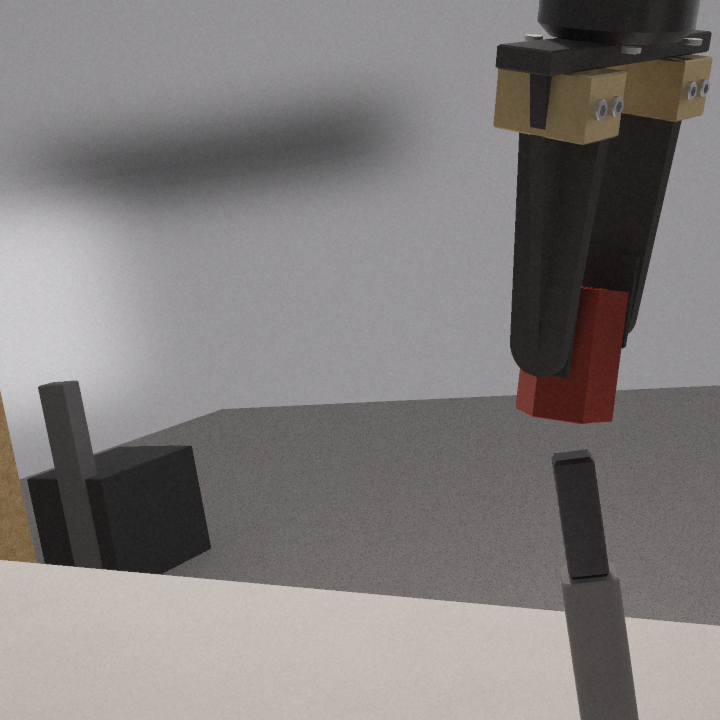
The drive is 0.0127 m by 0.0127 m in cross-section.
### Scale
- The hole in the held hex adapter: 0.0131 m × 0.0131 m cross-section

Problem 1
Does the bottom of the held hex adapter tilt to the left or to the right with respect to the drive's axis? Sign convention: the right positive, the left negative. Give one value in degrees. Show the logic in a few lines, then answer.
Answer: Bottom at (562, 415)
10 mm back along its center line: (566, 384)
If it were straight, that would be at (558, 384)
The difference has a component of 8.1 px to the right
At about 3.23 px/mm, that's 8.1 / 3.23 = 2.5 mm
Its upper end leans asin(2.5 / 10) = 14° that way, so its bottom points to the left
Answer: -14
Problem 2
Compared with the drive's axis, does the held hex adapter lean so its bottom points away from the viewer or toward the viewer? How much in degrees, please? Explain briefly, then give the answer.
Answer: Bottom at (562, 415)
10 mm back along its center line: (566, 384)
If it were straight, that would be at (558, 384)
The difference has a component of 0.3 px away from the viewer
At about 0.56 px/mm, that's 0.3 / 0.56 = 0.5 mm
Its upper end leans asin(0.5 / 10) = 3° that way, so its bottom points toward the viewer
Answer: toward, 3 degrees
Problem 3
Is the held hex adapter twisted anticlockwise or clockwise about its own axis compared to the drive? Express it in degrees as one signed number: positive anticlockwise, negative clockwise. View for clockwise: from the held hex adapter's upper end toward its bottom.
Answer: -11
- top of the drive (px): (571, 454)
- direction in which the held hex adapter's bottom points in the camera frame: [-0.09, 0.99, 0.11]
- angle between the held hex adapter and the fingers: 18 degrees
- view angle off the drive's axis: 76 degrees
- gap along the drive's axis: 12.9 mm
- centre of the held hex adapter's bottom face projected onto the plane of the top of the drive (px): (568, 454)
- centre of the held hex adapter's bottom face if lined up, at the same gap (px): (566, 415)
